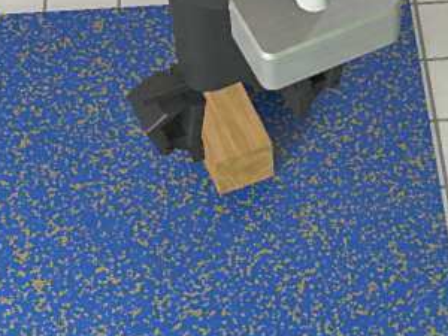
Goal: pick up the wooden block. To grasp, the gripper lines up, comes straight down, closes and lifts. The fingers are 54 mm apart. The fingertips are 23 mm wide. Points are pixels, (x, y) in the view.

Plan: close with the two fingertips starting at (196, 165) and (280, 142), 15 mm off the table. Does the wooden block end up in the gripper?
Yes
